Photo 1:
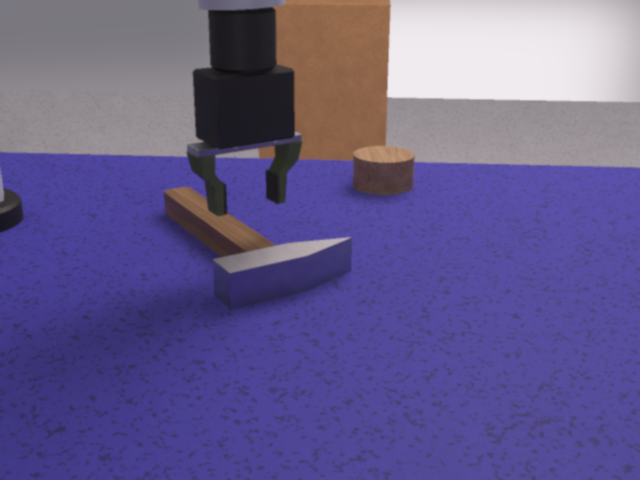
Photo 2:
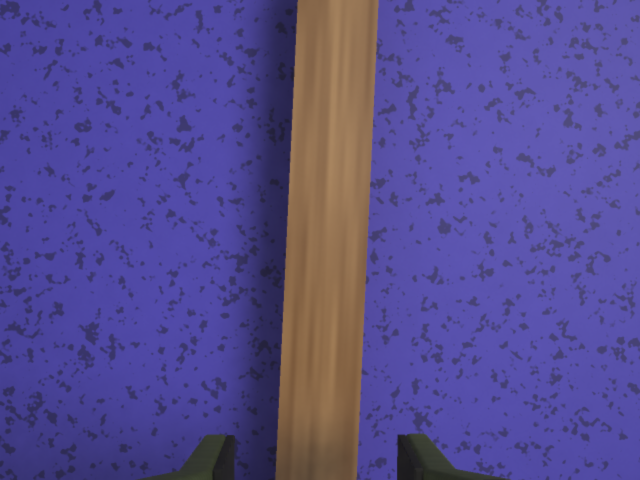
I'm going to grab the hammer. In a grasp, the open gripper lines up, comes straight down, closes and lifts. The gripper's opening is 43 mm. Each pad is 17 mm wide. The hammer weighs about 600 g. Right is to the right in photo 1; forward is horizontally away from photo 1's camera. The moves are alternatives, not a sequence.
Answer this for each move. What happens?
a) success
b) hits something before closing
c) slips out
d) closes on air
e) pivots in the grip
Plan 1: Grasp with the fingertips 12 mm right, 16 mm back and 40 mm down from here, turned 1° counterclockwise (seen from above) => a
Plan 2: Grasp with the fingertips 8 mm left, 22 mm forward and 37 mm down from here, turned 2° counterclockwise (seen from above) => e
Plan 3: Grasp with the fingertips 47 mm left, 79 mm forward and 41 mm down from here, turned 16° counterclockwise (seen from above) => e
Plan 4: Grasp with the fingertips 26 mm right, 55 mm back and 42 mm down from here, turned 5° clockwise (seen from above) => b
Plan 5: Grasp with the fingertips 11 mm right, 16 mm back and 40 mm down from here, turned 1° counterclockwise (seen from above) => a
